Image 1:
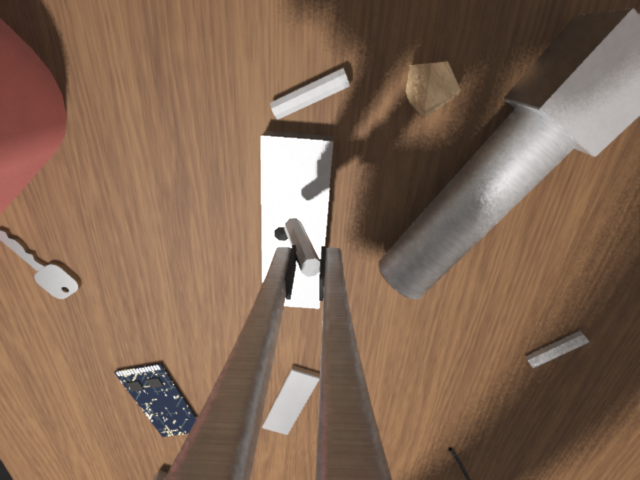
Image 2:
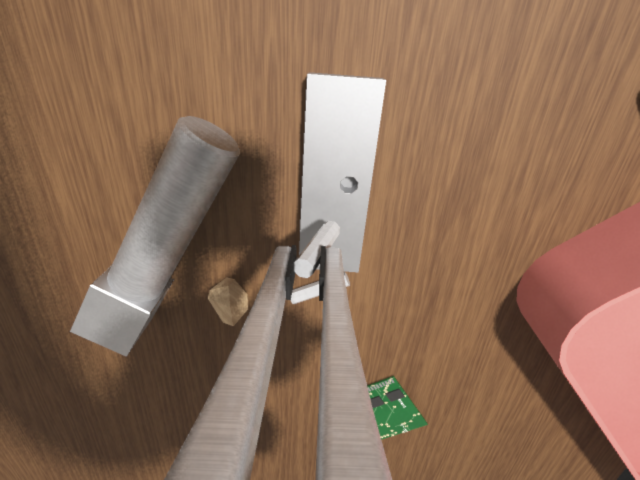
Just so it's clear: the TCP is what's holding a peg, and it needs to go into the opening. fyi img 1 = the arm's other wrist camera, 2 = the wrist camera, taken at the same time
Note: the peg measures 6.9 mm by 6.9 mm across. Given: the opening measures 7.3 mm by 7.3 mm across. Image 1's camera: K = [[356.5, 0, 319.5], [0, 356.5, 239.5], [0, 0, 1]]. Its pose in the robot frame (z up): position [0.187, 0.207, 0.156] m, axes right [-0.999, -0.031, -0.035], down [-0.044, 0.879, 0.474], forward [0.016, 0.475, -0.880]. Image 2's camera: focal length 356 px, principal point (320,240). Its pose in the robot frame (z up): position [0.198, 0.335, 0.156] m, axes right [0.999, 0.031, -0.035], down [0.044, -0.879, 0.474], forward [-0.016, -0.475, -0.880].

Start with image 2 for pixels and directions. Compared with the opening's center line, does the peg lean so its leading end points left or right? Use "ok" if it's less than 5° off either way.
right
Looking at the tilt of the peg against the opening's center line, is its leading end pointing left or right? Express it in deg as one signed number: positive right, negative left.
17
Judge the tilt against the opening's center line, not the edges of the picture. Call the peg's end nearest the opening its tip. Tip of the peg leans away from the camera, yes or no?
Yes
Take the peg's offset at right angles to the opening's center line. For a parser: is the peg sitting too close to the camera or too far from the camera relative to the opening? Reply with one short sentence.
It is too far from the camera.
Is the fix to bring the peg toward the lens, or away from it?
Toward the lens, 12.1 mm.
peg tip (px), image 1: (293,225)
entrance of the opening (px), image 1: (282,233)
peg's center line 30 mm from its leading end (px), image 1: (310,265)
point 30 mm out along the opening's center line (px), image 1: (272,269)
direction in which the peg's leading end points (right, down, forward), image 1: [-0.25, -0.47, 0.84]
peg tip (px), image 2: (331,229)
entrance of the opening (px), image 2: (349,185)
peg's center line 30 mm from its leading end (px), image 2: (304,265)
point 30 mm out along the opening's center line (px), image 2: (352,214)
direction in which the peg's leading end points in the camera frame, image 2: [0.32, -0.43, 0.84]
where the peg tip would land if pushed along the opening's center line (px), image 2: (331,212)
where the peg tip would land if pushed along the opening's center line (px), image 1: (296,208)
